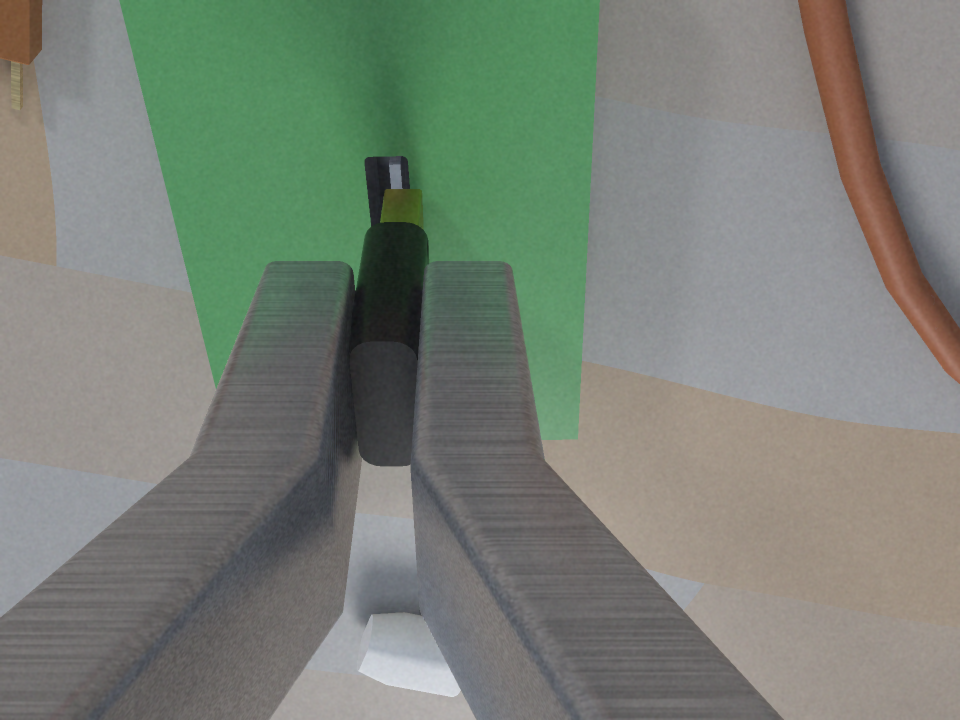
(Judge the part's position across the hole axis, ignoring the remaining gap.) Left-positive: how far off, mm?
-2 mm
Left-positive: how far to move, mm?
2 mm
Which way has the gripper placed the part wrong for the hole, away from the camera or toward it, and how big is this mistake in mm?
Away from the camera, 3 mm.
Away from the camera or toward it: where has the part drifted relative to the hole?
Away from it
